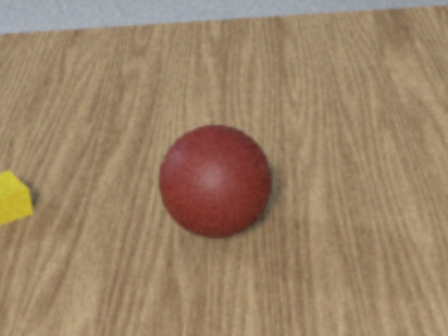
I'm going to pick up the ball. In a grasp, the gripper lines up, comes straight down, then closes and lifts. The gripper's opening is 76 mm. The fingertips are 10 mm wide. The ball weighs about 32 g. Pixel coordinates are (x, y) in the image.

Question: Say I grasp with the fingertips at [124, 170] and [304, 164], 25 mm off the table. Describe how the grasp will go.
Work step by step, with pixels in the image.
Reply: Way in: clear.
The fingers overlap it by 21 mm from their tips.
Width at the pads: 44 mm
Once gripped, the pads press on it about 15° from head-on.
Weight: about 32 g
Center of mass: [215, 181], 10 mm horizontally from the middle of where it's gripped
The pads can hold that.
Answer: It's held firmly, and lifts cleanly.
